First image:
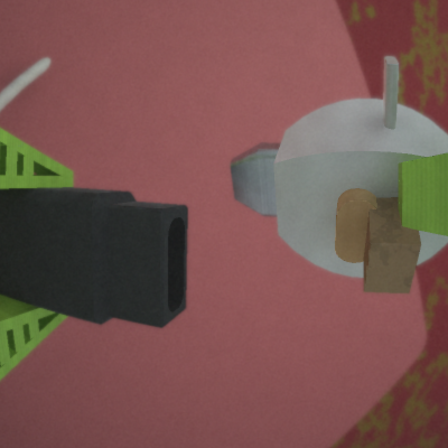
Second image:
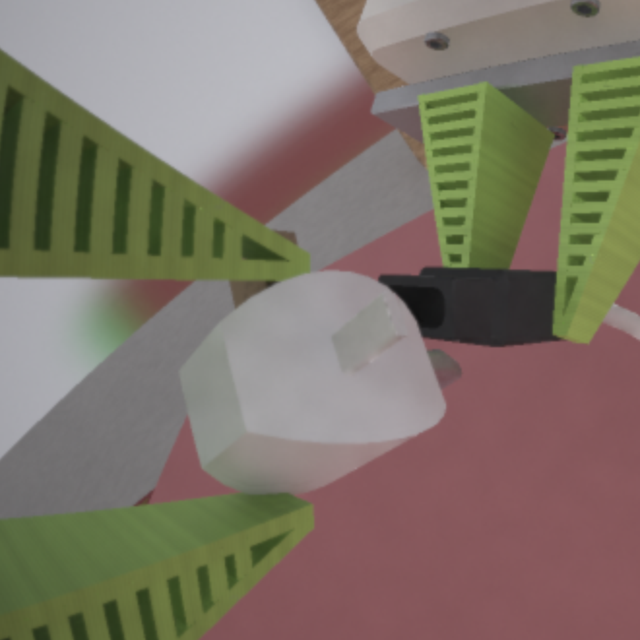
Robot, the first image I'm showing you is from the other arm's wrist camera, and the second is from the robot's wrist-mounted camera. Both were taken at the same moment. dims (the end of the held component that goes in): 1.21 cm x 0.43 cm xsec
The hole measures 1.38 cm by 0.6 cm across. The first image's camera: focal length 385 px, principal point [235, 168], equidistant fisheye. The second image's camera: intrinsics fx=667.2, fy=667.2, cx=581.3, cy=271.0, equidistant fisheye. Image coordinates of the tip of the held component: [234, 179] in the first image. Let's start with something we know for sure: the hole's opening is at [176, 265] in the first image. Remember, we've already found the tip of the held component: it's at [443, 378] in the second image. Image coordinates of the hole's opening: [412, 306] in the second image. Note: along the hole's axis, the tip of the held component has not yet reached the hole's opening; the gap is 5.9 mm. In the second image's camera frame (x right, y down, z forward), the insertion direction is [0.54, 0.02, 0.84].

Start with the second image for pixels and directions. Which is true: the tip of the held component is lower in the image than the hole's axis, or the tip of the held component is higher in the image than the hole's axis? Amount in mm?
Lower, 10.4 mm

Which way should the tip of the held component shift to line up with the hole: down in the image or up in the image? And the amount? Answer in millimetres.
Up, 10.4 mm

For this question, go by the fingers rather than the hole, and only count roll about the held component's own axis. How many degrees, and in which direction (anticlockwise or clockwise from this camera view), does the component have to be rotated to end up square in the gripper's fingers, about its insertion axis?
31°, clockwise

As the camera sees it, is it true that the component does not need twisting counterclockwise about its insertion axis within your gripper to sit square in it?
Yes

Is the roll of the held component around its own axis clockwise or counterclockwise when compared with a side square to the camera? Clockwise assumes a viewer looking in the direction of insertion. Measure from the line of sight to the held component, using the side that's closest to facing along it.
Counterclockwise

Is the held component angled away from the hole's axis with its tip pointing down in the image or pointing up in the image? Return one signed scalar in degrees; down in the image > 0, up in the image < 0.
1

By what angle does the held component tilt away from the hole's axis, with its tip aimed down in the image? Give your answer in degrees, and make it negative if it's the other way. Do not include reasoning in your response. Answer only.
1

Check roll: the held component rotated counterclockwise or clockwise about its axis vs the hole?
Counterclockwise

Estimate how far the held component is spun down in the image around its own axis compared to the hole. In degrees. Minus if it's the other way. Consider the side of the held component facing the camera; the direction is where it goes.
-31

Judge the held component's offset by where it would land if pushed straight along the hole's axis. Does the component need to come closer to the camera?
No.

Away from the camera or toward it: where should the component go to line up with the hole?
Away from it
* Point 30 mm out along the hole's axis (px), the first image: [391, 281]
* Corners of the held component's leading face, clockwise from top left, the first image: [233, 156], [238, 193], [234, 202], [229, 163]
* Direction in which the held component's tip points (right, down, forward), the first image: [-0.96, -0.03, 0.28]
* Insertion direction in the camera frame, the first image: [-0.97, -0.03, 0.26]
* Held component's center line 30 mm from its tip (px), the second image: [240, 396]
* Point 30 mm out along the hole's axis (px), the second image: [233, 309]
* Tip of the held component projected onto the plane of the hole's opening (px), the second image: [473, 374]
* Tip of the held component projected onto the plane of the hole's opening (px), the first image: [199, 177]

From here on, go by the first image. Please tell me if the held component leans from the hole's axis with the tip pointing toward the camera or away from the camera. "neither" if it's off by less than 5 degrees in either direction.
neither

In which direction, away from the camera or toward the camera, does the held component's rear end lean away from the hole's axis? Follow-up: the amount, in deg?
Toward, 1 degree

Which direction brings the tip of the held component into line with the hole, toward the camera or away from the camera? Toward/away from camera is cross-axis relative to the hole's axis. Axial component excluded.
Toward

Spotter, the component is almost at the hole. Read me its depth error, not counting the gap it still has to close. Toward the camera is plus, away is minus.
-6.9 mm
